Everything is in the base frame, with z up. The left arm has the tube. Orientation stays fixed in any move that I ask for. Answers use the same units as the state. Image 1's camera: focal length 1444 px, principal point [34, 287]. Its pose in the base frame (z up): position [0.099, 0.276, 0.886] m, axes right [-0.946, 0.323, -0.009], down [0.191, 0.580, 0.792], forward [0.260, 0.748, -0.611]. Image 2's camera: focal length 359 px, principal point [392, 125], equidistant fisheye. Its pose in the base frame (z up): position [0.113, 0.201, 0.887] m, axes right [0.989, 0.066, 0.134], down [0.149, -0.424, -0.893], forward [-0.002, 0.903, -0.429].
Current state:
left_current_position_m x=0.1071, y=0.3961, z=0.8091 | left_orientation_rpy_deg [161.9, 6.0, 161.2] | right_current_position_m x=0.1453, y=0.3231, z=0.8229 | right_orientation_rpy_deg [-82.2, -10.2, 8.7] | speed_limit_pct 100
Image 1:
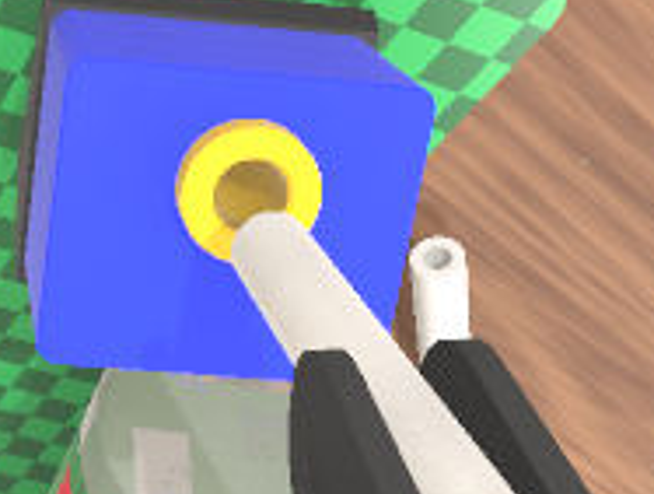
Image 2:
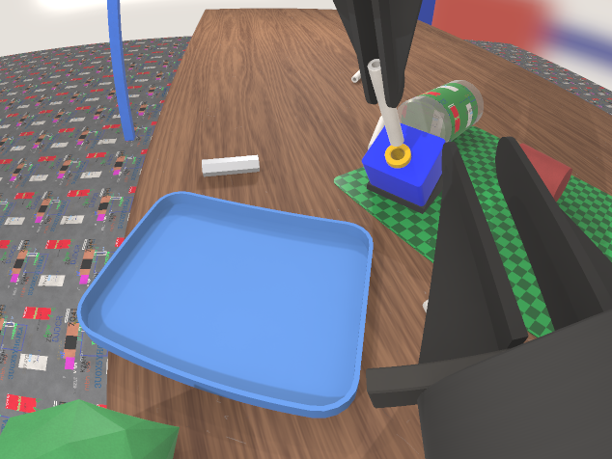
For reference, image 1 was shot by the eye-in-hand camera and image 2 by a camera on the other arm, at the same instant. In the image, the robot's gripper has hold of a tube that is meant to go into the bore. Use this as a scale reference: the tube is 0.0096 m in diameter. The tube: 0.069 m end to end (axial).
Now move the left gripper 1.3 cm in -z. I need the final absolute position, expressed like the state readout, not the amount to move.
x=0.1071, y=0.3961, z=0.7961

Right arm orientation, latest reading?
[-82.2, -10.2, 8.7]
